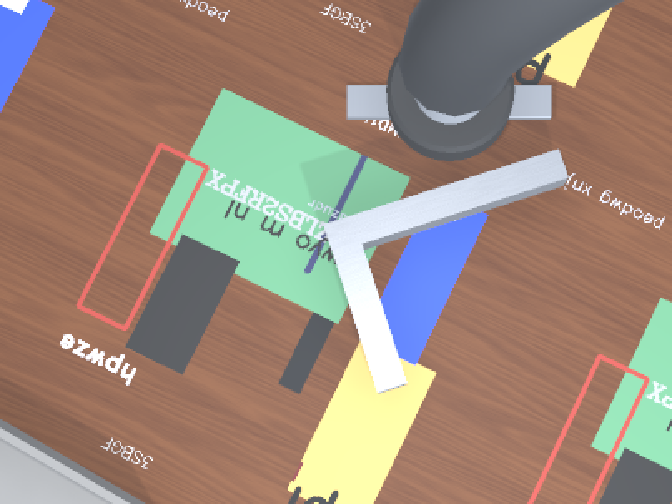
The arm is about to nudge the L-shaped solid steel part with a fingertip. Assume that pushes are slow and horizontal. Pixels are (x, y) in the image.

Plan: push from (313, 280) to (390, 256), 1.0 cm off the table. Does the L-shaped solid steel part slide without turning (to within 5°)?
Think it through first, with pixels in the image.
In the image, it goes mostly right.
The center of mass is at (417, 247).
The push's line passes through the center of mass.
Pushing right, through the center of mass, slides it with almost no turn.
Answer: Yes.
